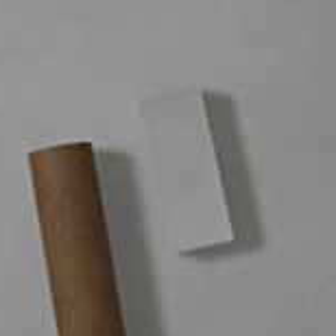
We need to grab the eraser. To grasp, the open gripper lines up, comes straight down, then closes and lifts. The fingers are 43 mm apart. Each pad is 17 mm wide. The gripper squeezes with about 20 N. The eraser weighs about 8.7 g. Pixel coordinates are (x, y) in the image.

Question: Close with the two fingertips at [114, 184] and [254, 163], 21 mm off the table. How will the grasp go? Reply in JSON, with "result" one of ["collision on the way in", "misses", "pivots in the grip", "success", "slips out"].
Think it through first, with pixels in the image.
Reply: Way in: clear.
Between the pads: nothing. They close 10 mm short of it.
Answer: {"result": "misses"}
